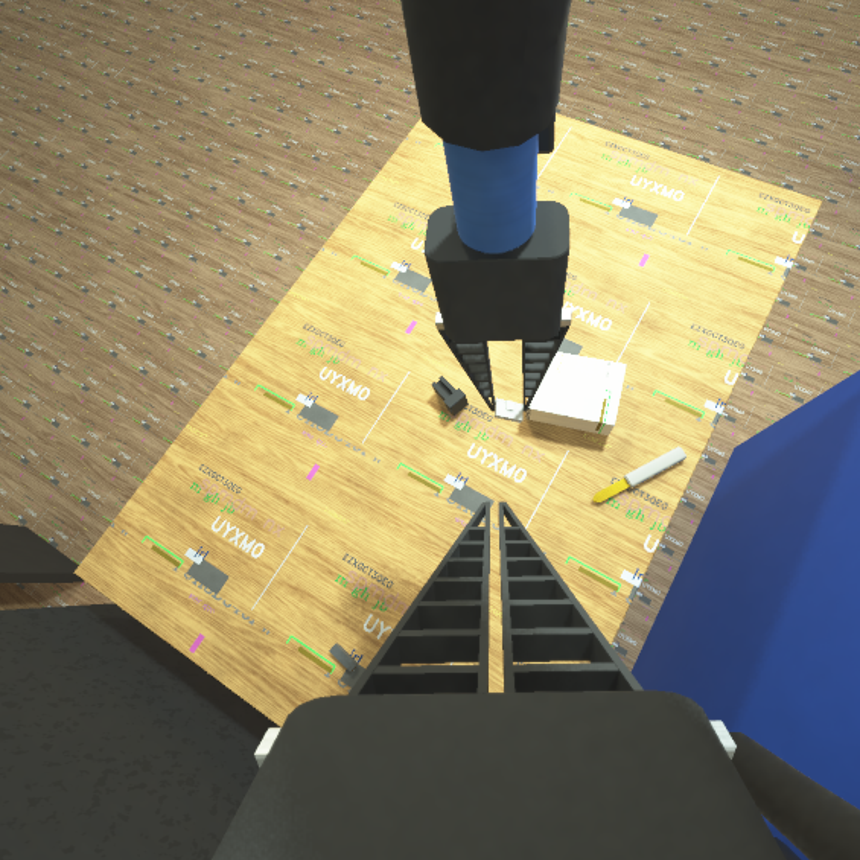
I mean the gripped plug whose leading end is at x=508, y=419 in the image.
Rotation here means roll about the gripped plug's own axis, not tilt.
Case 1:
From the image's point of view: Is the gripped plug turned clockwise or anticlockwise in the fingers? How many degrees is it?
Clockwise, 26°
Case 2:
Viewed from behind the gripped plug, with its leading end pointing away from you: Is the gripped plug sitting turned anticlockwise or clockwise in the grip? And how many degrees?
Anticlockwise, 26°
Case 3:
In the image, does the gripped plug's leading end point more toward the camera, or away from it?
Toward
